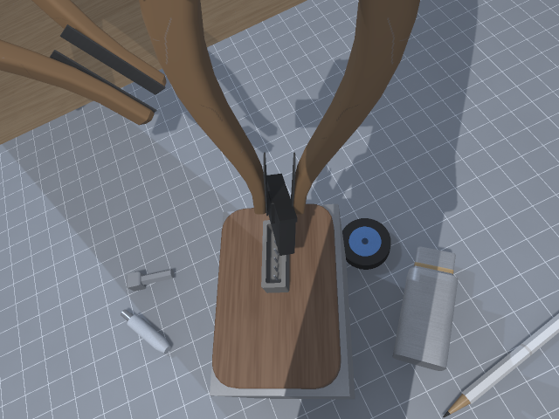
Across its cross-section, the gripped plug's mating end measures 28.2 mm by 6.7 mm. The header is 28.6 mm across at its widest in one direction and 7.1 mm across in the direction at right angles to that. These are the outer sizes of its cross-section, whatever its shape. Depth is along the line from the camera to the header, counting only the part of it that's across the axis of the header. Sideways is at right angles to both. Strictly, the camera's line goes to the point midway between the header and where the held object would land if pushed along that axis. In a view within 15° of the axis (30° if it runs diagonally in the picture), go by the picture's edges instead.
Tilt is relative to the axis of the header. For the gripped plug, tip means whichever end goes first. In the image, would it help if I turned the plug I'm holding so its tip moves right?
Yes
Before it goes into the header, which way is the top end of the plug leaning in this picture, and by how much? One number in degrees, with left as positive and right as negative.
-19°
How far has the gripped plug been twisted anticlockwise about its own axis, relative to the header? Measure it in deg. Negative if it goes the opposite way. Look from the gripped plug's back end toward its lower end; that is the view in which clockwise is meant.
14
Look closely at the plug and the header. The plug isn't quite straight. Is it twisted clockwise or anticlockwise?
anticlockwise
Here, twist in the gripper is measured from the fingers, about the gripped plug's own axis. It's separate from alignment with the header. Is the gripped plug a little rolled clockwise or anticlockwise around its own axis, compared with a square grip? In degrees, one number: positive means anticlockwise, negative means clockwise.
12
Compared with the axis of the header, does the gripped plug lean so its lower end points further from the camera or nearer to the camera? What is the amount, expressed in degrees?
nearer, 16 deg
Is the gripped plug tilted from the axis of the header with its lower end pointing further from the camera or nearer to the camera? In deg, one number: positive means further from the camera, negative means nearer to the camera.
-16
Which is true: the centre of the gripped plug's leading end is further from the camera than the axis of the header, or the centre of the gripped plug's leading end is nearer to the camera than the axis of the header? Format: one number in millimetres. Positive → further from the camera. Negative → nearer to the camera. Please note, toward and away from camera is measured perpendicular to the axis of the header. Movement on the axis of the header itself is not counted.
4.7
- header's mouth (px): (273, 252)
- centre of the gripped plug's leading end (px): (280, 232)
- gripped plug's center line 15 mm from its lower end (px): (280, 207)
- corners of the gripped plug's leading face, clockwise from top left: (267, 212), (281, 210), (295, 253), (279, 256)
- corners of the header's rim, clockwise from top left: (267, 224), (281, 223), (281, 282), (265, 283)
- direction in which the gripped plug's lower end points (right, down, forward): [0.00, 0.74, 0.67]
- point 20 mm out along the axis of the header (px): (264, 236)
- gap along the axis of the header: 5.8 mm
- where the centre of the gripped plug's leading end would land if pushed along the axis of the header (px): (282, 236)
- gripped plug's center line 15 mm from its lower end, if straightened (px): (273, 218)
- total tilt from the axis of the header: 25 deg
